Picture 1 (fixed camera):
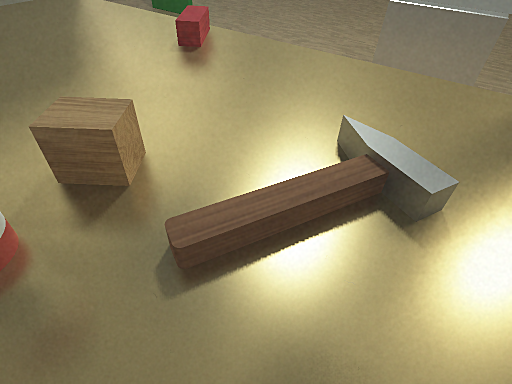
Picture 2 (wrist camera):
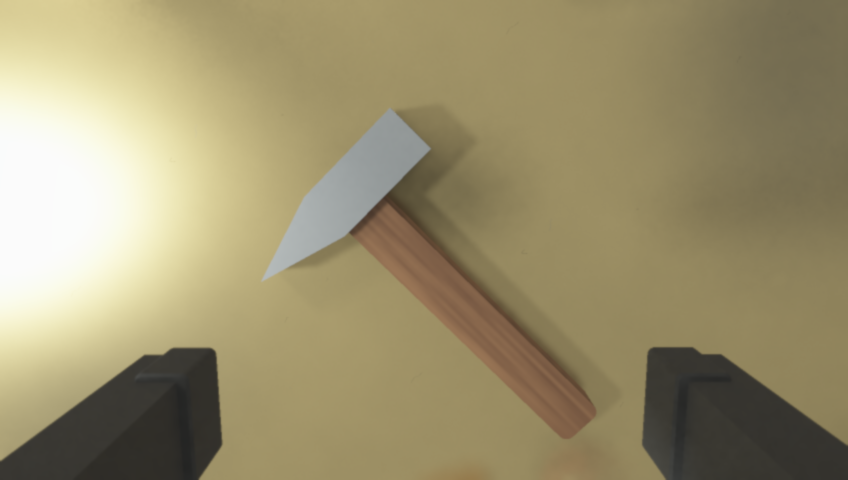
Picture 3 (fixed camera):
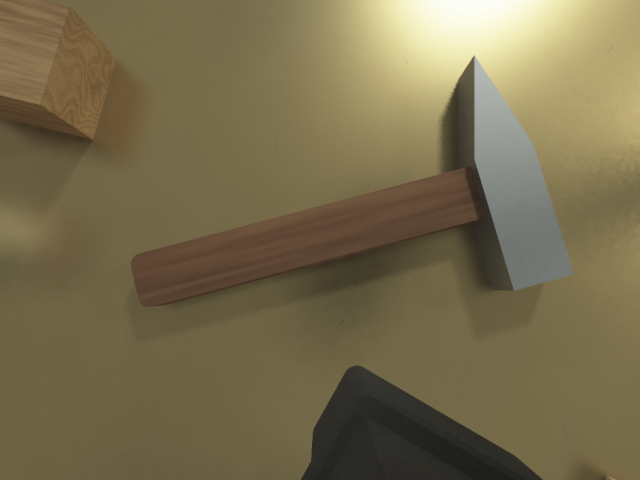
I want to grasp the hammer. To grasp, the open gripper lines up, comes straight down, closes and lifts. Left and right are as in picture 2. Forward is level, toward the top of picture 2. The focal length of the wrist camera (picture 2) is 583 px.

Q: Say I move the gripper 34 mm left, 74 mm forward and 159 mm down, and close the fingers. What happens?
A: A finger catches its edge, and pushes it aside.

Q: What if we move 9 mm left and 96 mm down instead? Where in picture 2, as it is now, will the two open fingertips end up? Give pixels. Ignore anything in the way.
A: (287, 285) and (523, 285)

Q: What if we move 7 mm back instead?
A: (222, 429) and (641, 429)

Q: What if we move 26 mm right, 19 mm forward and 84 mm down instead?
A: (379, 238) and (633, 237)

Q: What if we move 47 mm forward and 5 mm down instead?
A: (215, 165) and (650, 162)

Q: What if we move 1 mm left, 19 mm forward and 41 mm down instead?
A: (265, 264) and (587, 263)
